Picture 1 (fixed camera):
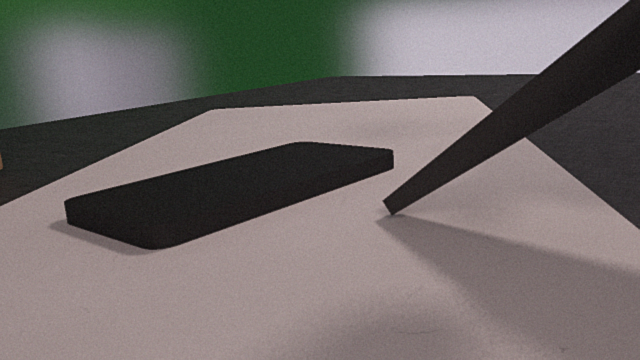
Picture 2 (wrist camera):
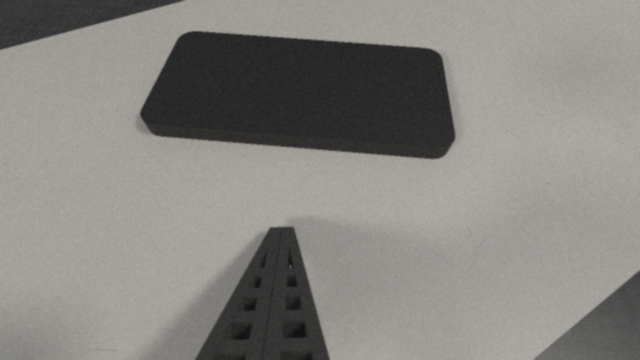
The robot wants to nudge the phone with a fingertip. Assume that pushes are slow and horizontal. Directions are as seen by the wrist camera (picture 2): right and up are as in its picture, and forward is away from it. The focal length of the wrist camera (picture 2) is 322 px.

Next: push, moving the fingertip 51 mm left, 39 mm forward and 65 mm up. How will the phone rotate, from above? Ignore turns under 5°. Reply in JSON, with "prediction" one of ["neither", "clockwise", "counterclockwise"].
{"prediction": "clockwise"}
